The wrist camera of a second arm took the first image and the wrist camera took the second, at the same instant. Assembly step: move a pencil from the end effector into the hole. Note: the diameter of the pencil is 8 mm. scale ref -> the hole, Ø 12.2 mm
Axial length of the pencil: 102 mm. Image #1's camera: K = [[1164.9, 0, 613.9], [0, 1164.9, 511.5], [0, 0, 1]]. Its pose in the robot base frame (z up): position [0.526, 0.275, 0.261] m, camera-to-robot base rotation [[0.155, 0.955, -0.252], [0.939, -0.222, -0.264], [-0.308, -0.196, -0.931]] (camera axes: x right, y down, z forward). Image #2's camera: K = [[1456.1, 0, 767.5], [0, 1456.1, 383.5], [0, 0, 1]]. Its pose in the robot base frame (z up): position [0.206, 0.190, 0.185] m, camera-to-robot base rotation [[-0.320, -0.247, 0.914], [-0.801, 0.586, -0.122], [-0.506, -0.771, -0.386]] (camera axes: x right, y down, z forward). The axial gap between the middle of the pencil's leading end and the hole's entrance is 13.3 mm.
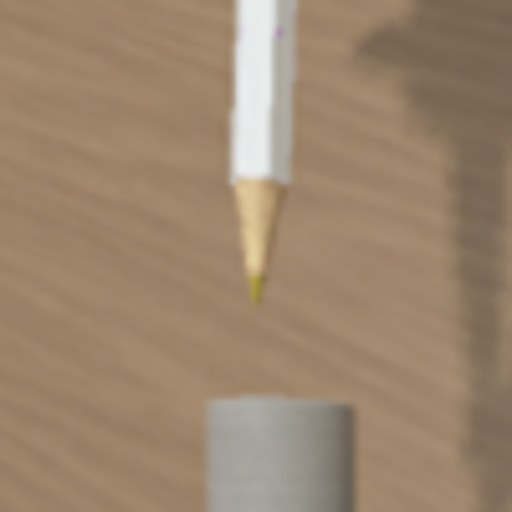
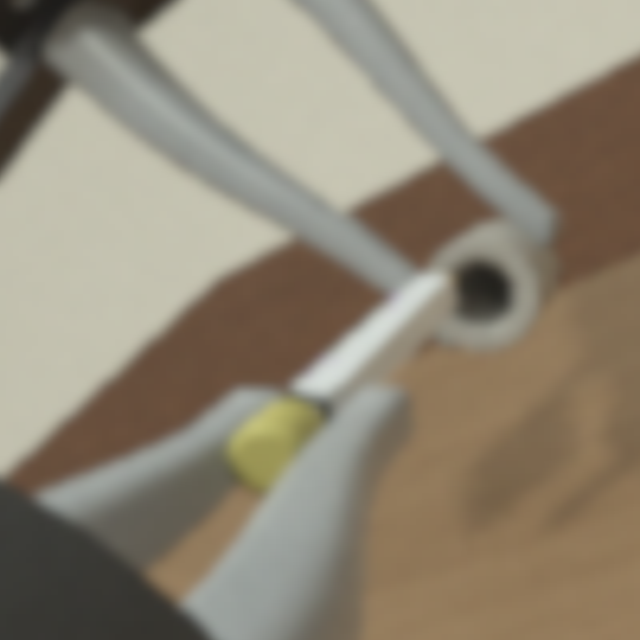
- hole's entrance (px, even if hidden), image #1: (282, 403)
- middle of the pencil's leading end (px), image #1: (256, 304)
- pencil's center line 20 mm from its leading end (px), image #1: (261, 161)
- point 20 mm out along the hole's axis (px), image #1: (282, 263)
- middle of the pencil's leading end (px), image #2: (452, 278)
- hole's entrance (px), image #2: (481, 295)
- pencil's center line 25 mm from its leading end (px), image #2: (422, 308)
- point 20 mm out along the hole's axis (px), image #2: (460, 313)
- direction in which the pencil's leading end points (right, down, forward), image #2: [-0.03, -0.25, 0.97]
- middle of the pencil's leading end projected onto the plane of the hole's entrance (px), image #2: (466, 267)
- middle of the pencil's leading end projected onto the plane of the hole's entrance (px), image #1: (256, 400)
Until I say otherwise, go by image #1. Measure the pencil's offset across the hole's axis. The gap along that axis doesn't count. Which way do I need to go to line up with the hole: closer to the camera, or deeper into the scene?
Deeper into the scene.
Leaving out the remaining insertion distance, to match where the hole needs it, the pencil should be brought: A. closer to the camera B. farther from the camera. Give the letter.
B
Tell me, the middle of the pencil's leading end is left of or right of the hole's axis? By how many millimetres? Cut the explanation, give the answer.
3.5 mm left
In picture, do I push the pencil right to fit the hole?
Yes
